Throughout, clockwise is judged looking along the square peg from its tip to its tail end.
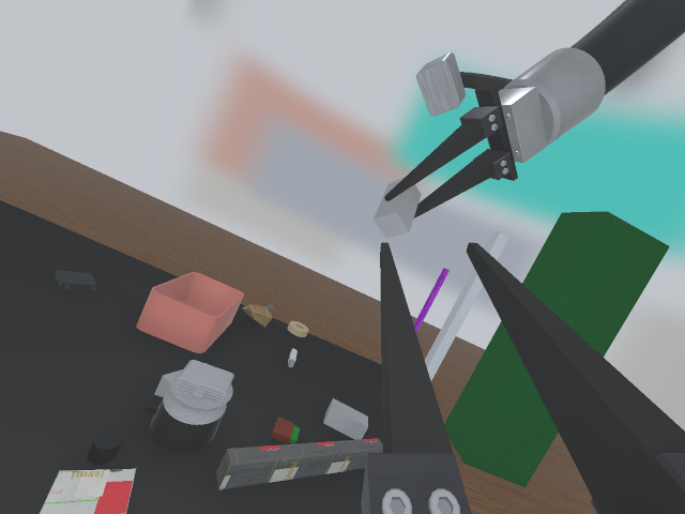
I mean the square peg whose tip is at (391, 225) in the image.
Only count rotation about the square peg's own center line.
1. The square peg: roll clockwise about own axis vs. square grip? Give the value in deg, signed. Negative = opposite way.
-5.0
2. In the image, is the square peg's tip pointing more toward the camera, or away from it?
Toward
